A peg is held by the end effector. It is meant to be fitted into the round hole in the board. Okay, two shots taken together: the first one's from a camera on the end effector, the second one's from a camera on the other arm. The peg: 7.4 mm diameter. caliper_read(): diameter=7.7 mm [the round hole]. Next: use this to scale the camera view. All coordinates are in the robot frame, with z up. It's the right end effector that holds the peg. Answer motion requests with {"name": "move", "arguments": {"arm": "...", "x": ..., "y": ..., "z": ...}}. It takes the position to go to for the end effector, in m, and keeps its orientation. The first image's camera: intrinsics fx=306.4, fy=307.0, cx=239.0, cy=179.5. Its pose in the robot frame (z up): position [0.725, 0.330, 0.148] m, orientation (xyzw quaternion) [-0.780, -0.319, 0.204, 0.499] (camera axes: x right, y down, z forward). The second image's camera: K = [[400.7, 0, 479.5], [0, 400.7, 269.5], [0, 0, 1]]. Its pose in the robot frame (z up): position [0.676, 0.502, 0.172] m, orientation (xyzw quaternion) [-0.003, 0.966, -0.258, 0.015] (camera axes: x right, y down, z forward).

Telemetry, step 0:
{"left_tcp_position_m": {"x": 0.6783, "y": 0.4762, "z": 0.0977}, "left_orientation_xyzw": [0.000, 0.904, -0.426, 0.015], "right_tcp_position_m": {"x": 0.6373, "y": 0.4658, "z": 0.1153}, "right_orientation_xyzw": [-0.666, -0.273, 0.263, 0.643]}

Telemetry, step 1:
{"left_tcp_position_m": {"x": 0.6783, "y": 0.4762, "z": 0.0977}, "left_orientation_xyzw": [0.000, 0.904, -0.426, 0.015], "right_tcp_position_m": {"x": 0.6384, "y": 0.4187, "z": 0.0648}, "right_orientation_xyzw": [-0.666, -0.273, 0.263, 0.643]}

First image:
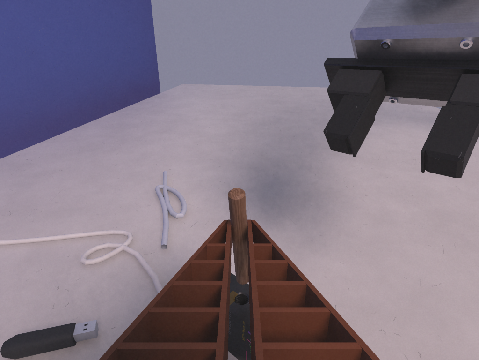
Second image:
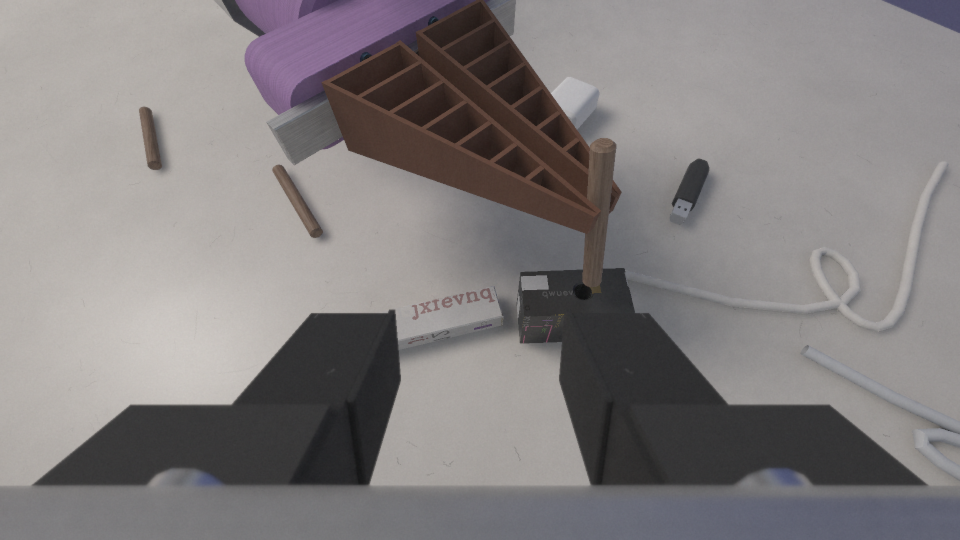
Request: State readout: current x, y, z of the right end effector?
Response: {"x": 0.6384, "y": 0.4187, "z": 0.0648}
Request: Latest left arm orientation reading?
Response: [0.000, 0.904, -0.426, 0.015]
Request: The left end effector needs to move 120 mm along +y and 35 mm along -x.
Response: {"name": "move", "arguments": {"arm": "left", "x": 0.6433, "y": 0.5962, "z": 0.0977}}
